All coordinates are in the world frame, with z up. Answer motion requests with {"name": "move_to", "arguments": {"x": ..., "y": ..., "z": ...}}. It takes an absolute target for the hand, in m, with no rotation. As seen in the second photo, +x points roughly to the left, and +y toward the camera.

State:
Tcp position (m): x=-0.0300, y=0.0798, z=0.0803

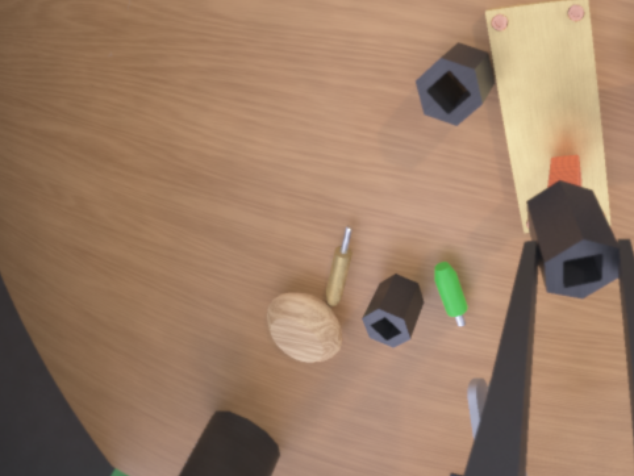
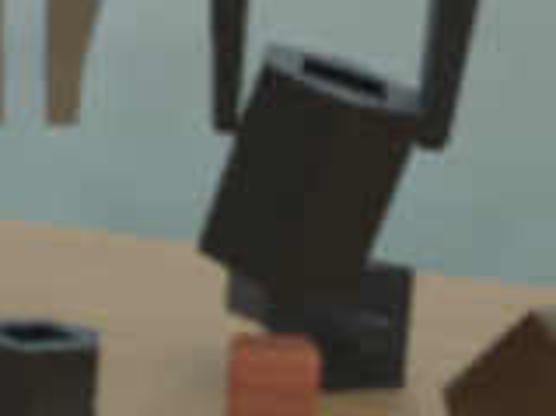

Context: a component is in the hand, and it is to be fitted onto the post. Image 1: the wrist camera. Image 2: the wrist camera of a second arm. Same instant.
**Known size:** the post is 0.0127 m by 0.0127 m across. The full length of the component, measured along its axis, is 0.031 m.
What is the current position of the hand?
x=-0.0300, y=0.0798, z=0.0803
